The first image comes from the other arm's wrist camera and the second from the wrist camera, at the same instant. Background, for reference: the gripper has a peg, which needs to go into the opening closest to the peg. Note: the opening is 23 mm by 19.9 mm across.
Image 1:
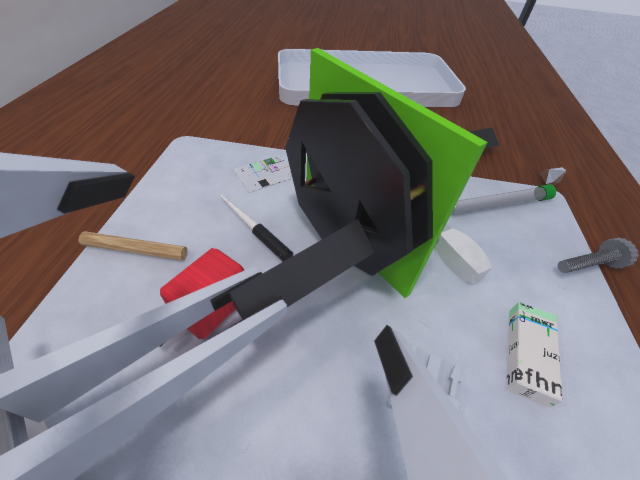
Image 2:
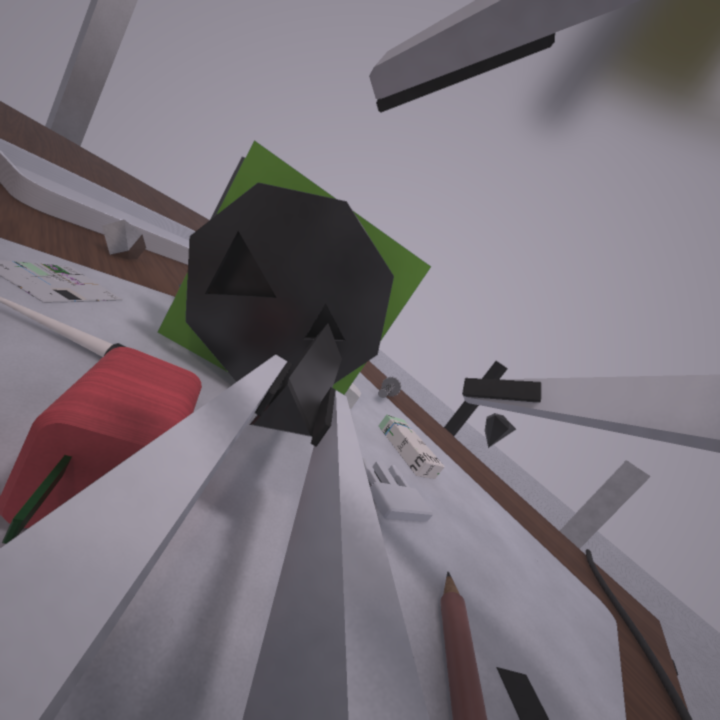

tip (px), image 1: (362, 236)
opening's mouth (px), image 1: (364, 220)
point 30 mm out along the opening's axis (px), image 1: (325, 242)
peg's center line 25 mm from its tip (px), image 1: (329, 256)
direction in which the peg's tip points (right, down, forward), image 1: [0.82, -0.47, 0.34]
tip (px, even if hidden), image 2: (324, 344)
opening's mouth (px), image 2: (324, 328)
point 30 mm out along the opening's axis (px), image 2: (320, 338)
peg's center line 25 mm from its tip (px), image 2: (316, 358)
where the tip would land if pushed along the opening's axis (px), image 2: (325, 342)
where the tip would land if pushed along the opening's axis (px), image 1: (367, 233)
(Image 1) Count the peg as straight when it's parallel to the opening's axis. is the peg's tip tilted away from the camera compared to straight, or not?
no
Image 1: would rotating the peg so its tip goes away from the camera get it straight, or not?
yes
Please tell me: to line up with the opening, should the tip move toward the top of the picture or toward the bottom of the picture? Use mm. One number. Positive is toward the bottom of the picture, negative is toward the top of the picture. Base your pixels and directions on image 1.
-7.7
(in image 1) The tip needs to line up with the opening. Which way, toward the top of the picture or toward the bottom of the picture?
up
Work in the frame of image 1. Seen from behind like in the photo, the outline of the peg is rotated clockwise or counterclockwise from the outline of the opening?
clockwise
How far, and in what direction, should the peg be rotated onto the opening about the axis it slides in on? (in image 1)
8 degrees counterclockwise
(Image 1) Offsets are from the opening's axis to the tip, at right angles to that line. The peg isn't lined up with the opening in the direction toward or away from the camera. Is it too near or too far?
Too far
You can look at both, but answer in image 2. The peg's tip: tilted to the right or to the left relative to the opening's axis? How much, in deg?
5 deg right
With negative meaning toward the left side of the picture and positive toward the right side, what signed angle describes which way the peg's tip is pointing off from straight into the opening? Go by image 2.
+5°
